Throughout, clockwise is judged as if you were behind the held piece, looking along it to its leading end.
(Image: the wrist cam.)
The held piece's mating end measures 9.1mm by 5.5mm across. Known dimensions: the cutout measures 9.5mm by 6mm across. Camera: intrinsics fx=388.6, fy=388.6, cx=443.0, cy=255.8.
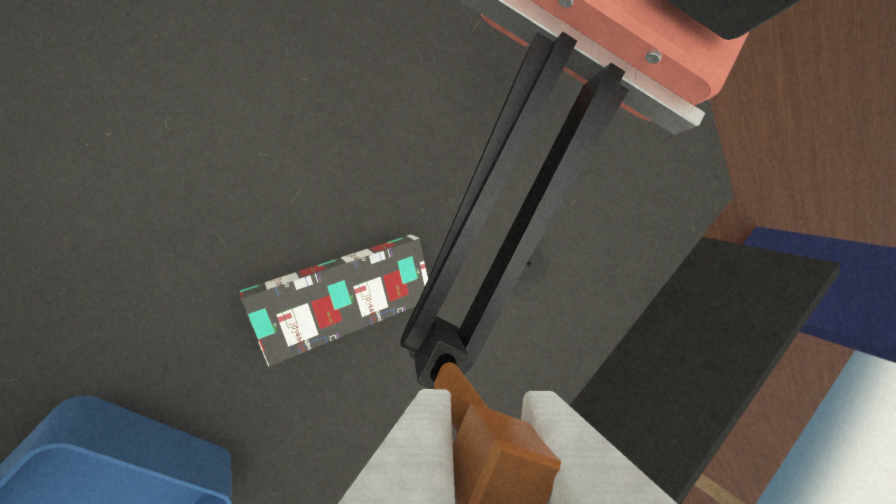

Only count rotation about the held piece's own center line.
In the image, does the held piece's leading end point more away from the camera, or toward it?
Away

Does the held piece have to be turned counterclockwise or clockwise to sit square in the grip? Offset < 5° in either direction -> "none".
Counterclockwise

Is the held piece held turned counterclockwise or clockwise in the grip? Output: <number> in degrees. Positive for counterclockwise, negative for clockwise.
-23
